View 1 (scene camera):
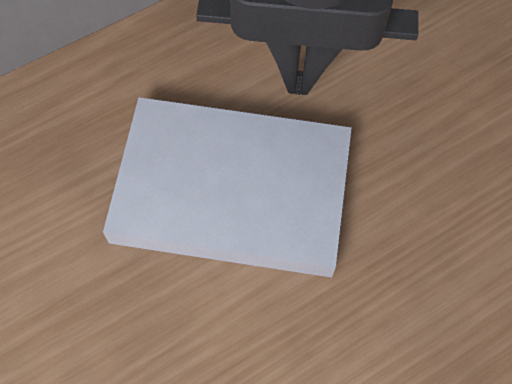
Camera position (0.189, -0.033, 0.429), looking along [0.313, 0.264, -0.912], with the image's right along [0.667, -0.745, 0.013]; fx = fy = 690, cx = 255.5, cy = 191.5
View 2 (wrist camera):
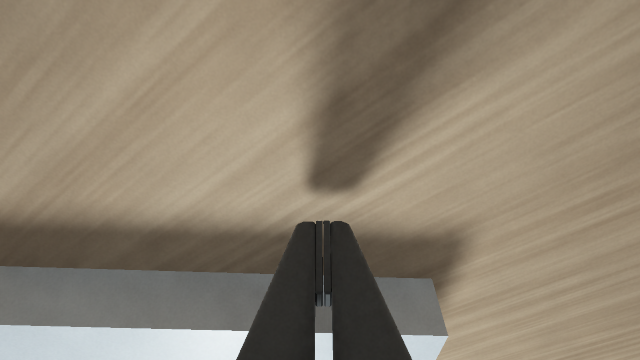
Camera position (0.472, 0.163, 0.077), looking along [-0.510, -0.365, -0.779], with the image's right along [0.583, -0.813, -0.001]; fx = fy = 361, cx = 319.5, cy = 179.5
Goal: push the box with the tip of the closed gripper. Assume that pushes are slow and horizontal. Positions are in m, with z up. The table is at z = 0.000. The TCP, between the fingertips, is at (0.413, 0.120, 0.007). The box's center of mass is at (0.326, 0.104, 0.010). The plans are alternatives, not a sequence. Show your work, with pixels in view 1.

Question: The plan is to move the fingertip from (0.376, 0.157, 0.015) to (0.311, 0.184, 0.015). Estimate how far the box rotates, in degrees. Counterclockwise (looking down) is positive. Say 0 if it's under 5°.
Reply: Center of mass: (232, 184)
Path: (225, 88) to (131, 125)
Looking along the push, its line passes 0.068 m right of the center of mass.
Pushing on the right turns it counterclockwise.
Answer: 13

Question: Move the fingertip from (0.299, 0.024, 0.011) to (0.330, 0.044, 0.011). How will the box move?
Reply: Center of mass: (232, 184)
Path: (297, 291) to (304, 237)
Looking along the push, its line passes 0.053 m right of the center of mass.
Pushing on the right turns it counterclockwise.
Answer: It slides, and turns counterclockwise by about 10° (seen from above).
